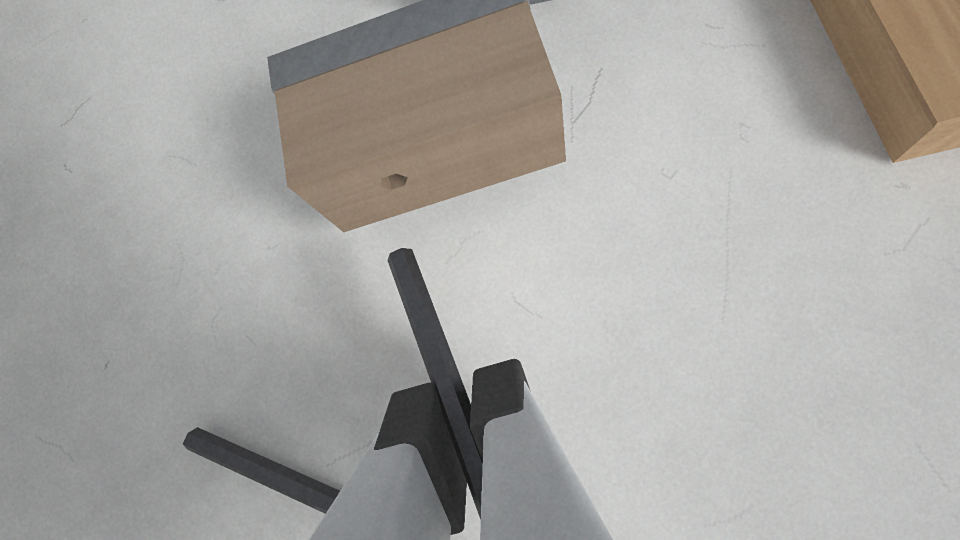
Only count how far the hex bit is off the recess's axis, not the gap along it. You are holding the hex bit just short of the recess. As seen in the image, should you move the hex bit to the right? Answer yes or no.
Yes
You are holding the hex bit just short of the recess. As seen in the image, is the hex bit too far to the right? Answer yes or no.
No
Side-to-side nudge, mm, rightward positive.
1.7 mm
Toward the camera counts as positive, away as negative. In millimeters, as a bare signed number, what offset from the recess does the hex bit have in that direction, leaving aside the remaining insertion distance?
-3.0
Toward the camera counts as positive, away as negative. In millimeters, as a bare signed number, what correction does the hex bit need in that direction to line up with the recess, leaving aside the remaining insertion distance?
3.0
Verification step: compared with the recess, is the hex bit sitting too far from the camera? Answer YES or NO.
YES
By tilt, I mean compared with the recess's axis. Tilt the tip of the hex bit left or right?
Right
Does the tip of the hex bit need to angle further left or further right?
Further right
